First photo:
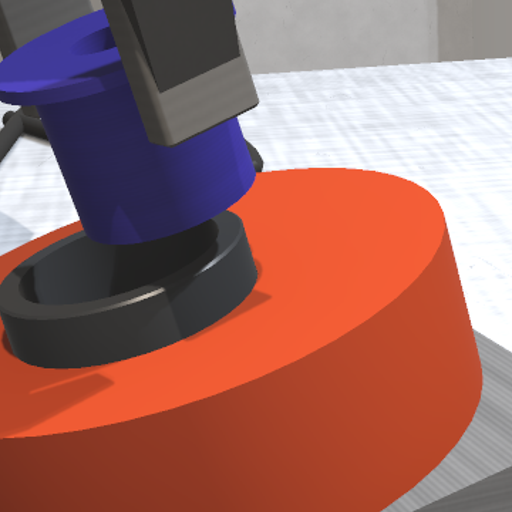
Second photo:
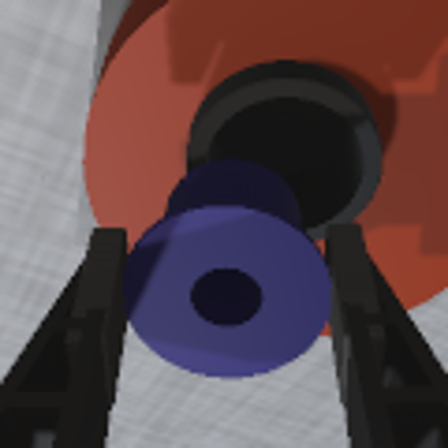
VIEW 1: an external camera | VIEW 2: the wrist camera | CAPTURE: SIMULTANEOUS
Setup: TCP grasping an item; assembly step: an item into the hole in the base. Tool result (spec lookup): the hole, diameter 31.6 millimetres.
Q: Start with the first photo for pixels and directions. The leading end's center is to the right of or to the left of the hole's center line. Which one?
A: Right
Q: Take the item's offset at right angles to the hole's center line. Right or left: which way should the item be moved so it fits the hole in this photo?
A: left
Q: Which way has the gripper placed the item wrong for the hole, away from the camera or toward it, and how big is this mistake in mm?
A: Toward the camera, 7 mm.
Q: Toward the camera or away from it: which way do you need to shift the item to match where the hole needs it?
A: Away
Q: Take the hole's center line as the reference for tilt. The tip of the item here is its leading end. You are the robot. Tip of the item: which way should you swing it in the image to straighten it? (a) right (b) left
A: b
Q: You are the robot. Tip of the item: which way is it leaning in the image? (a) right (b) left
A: a
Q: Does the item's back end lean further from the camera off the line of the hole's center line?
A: No
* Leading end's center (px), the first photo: [169, 199]
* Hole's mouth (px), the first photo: [118, 257]
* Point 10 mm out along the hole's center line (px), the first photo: [99, 196]
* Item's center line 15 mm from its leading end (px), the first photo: [135, 106]
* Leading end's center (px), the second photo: [232, 219]
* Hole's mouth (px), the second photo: [284, 169]
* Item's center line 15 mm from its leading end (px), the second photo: [229, 262]
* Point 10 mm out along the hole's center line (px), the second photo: [287, 196]
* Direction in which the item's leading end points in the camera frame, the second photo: [0.05, -0.51, 0.86]
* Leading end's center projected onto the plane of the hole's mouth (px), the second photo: [232, 196]
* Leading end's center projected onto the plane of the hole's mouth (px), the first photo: [185, 252]
